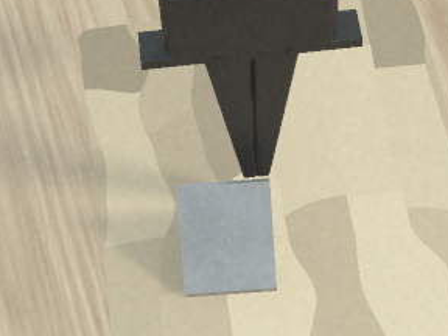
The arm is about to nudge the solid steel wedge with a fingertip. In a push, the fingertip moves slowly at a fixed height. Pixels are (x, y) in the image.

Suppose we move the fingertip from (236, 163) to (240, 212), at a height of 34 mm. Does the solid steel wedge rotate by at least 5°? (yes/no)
yes
